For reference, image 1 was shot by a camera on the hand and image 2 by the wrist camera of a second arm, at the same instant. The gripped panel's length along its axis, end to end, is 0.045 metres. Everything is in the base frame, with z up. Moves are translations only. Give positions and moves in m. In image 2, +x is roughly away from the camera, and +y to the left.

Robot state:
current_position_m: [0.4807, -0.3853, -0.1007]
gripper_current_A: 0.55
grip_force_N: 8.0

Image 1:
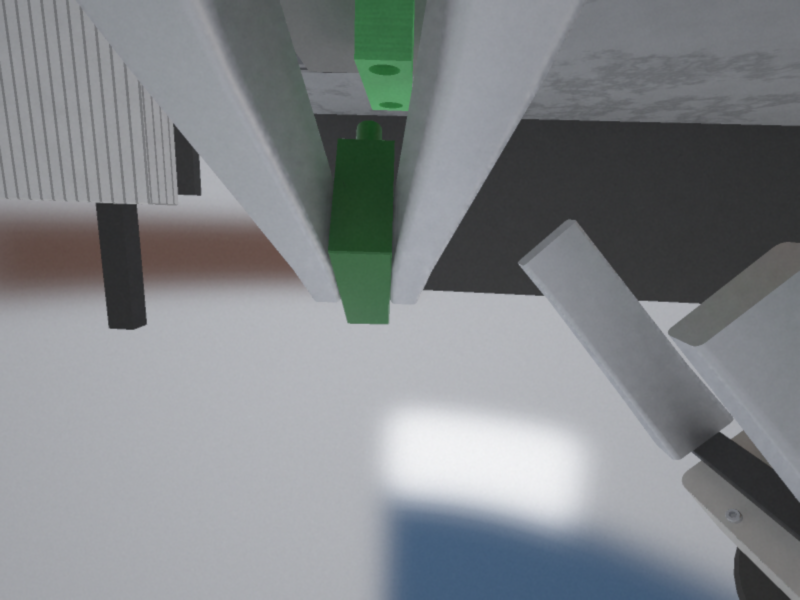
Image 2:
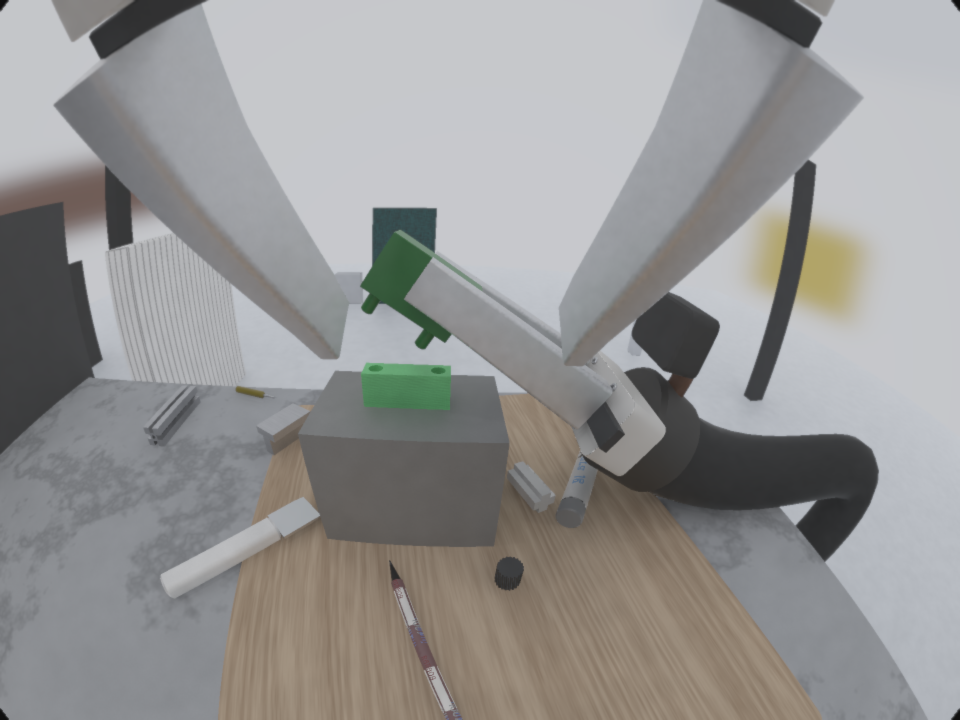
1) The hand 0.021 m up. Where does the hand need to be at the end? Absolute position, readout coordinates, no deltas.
[0.4807, -0.3853, -0.0797]
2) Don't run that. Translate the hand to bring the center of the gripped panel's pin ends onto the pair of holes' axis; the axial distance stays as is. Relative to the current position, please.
[-0.0051, -0.0078, 0.0000]
